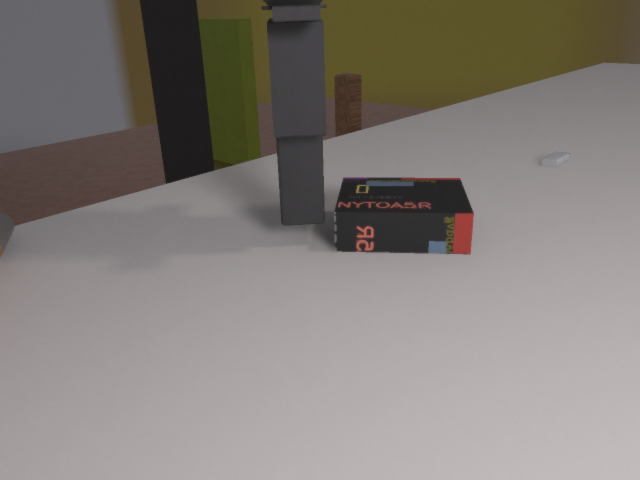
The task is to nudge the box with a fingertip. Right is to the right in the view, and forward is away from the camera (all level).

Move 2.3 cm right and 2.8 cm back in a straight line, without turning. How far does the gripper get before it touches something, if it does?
About 0.9 cm
